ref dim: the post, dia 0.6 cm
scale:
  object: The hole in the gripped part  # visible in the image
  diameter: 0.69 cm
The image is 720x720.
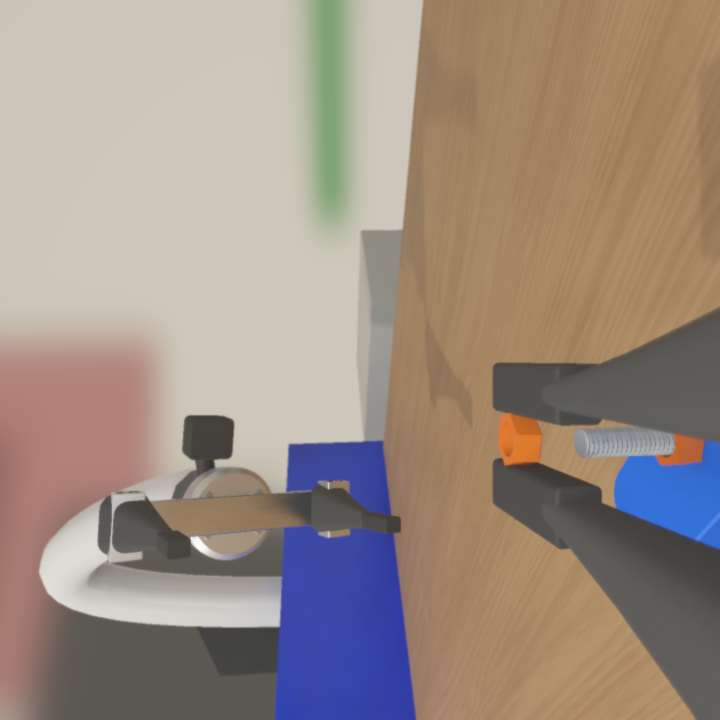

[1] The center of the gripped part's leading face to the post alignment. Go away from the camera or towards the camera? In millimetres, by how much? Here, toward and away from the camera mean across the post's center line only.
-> 0 mm
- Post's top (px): x=580, y=443
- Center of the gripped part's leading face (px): x=531, y=439
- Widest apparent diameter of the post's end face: 29 px
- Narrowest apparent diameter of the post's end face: 14 px
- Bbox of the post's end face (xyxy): [573, 428, 587, 457]
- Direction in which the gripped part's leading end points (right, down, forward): [1.00, 0.00, 0.08]
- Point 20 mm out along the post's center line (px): x=482, y=446
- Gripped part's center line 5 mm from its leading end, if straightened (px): x=507, y=440
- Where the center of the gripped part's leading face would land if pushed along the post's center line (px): x=579, y=437
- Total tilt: 1.5°
